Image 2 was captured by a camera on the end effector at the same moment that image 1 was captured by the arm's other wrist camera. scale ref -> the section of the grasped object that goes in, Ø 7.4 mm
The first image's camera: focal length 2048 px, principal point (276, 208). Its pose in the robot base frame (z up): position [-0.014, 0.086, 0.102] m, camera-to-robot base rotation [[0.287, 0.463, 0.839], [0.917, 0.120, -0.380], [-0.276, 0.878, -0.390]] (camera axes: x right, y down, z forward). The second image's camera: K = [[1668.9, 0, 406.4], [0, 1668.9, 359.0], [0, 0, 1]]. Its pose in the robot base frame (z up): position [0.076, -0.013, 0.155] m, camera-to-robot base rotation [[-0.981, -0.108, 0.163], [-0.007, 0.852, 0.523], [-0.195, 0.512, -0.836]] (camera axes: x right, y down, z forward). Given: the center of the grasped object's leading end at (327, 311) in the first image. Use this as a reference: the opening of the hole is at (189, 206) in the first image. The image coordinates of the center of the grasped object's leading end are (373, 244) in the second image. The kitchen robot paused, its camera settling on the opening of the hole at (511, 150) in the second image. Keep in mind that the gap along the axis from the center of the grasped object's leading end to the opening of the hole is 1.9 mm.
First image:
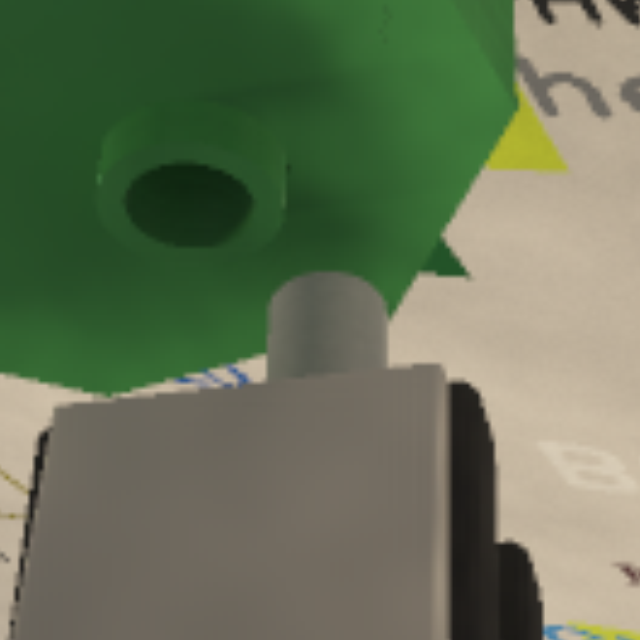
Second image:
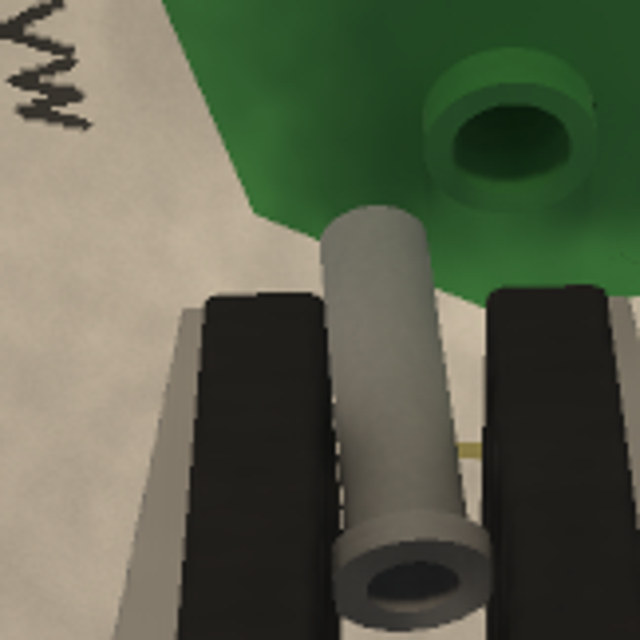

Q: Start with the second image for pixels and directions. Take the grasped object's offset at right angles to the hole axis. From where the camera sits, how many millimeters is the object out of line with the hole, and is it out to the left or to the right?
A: 10 mm, to the left

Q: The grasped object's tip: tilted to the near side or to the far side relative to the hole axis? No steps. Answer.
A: Near side

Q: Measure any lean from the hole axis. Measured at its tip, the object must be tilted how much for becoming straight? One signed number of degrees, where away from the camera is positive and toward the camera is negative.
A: +2.1°

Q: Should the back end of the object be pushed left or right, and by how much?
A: Left, 4.4°

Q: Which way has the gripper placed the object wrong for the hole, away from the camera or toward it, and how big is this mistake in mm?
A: Away from the camera, 6 mm.

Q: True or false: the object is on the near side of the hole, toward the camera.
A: False

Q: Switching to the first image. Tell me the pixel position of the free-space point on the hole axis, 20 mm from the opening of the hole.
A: (162, 483)

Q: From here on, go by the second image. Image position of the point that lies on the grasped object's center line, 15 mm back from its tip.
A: (393, 416)

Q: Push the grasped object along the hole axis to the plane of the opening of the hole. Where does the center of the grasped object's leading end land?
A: (373, 224)

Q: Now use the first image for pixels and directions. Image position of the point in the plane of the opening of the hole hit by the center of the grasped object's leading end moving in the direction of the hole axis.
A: (328, 287)

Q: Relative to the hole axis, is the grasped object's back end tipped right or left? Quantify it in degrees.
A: Right, 0.6°

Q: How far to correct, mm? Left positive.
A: 9 mm
